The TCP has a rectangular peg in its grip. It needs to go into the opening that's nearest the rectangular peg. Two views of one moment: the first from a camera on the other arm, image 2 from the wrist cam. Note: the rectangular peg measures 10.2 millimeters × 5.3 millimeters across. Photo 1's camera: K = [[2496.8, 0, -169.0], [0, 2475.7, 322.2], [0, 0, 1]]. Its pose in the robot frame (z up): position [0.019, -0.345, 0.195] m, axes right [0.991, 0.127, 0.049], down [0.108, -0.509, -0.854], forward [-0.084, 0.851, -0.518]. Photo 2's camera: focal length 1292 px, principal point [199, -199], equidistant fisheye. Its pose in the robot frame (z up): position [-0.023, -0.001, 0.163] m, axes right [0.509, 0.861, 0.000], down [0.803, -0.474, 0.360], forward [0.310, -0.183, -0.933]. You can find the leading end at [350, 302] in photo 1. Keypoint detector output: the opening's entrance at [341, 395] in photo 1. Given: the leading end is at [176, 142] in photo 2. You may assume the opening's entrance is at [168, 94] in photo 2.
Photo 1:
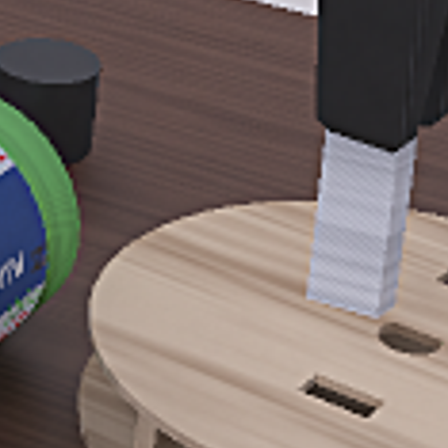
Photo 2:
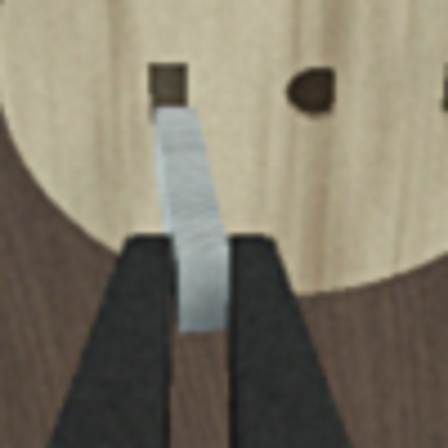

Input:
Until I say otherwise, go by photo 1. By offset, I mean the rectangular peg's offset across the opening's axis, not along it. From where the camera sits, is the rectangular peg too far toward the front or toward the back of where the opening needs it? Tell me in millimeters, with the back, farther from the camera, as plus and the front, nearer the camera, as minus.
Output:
+2 mm
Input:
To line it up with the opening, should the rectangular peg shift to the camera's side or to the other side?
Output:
the camera's side
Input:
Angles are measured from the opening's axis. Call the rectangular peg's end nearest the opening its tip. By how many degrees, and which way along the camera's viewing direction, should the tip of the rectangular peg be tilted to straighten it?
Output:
8° away from the camera
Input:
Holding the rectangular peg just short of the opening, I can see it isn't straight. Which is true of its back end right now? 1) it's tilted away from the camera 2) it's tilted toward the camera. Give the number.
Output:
1
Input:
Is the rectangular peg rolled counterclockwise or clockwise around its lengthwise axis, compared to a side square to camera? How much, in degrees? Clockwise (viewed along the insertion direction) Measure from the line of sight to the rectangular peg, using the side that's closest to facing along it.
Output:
Clockwise, 24 degrees
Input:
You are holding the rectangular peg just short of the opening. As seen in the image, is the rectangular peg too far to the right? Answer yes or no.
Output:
No
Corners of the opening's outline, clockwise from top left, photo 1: [297, 390], [317, 373], [386, 401], [367, 418]
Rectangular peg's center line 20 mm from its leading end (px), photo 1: [368, 160]
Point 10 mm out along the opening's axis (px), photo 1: [353, 333]
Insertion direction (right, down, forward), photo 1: [-0.05, 0.85, 0.52]
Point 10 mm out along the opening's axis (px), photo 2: [167, 137]
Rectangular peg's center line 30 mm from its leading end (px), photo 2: [201, 282]
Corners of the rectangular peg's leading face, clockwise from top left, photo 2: [154, 108], [196, 106], [197, 175], [155, 177]
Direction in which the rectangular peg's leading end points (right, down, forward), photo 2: [-0.11, -0.26, 0.96]
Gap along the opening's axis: 14 mm
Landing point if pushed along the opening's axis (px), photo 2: [177, 84]
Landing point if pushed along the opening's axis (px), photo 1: [334, 387]
